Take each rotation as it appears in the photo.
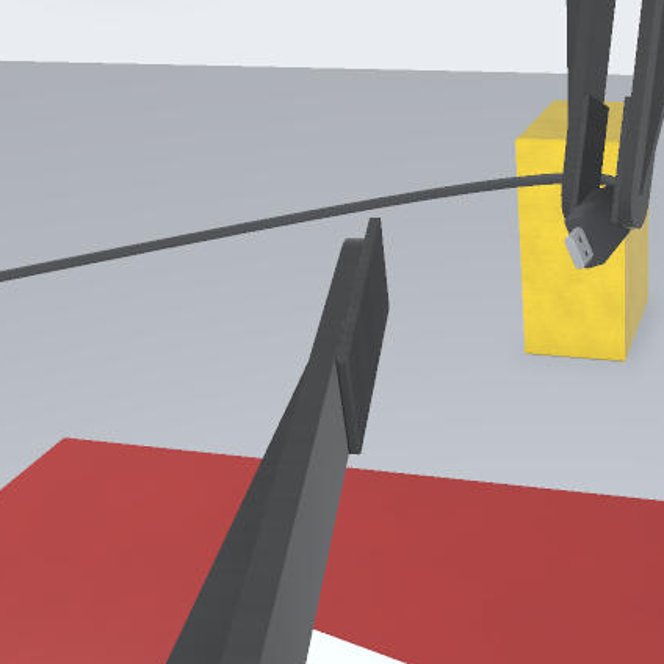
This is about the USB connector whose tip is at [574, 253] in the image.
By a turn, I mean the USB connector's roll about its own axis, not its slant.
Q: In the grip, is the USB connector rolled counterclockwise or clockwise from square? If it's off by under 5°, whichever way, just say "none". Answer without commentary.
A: Counterclockwise
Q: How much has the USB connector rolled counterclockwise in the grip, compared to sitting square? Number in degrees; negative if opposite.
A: 23
